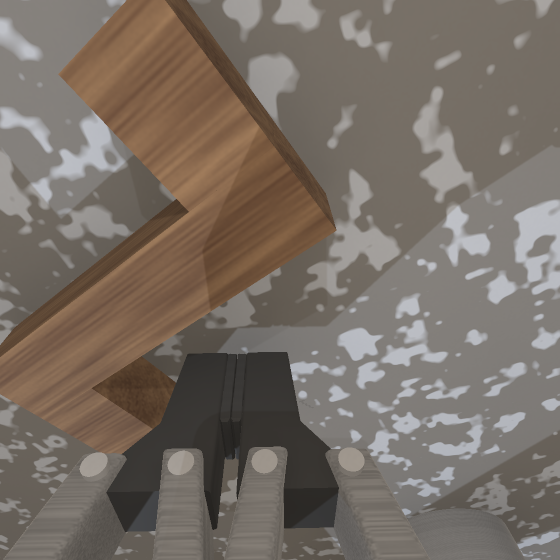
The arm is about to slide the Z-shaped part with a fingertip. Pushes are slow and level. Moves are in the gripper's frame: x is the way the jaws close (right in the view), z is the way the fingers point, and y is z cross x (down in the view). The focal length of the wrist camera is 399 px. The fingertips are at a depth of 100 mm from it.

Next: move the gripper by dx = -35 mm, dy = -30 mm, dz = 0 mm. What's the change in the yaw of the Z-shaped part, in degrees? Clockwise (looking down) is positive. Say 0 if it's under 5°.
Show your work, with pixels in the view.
The push goes from (239, 373) to (60, 276).
In the view, it goes mostly left.
The center of mass is at (144, 288).
The push's line passes below the center of mass.
Pushing left, below the center of mass, turns it clockwise.
Answer: 35
